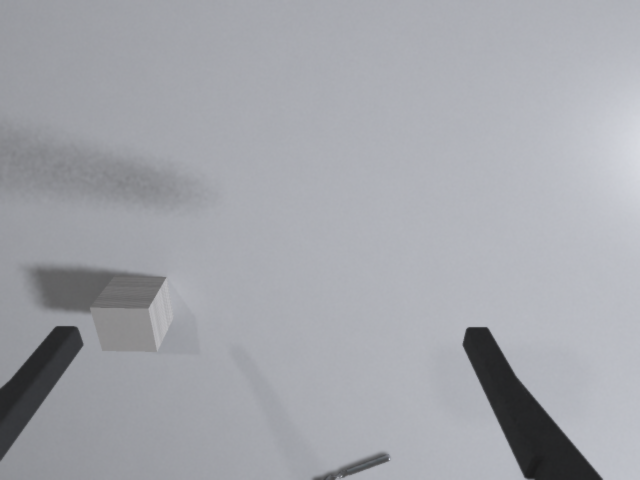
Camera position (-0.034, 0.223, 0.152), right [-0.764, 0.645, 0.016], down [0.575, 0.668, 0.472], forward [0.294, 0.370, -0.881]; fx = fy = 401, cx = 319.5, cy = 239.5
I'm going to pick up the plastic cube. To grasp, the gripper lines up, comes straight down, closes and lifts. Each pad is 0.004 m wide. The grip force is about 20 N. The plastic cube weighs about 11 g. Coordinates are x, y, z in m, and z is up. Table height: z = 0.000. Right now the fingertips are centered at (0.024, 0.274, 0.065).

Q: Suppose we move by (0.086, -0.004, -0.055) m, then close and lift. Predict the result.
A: The fingers miss it, and close on air.

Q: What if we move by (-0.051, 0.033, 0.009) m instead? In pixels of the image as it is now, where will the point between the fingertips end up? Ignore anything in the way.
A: (508, 332)

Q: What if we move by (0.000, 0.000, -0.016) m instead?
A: (278, 302)

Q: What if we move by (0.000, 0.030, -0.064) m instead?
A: (332, 277)
